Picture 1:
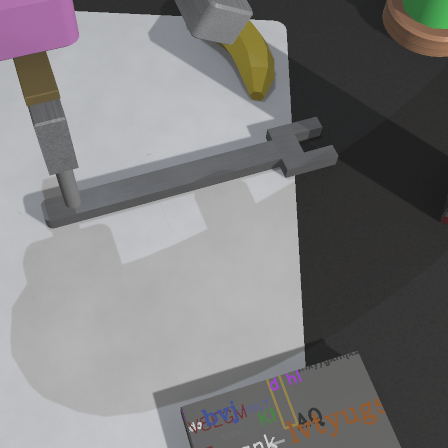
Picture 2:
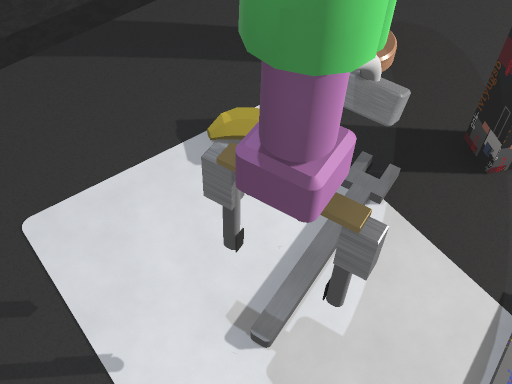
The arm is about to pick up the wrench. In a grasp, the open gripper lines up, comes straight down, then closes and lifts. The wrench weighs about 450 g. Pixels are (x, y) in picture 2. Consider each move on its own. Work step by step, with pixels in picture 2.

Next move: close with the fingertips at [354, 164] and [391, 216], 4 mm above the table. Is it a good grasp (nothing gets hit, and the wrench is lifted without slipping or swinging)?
Way in: a finger hits the wrench at [356, 160].
Answer: No

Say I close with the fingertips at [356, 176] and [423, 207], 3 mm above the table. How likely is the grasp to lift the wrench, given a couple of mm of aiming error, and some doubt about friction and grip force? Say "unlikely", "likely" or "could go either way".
Way in: a finger hits the wrench at [359, 169].
Answer: unlikely
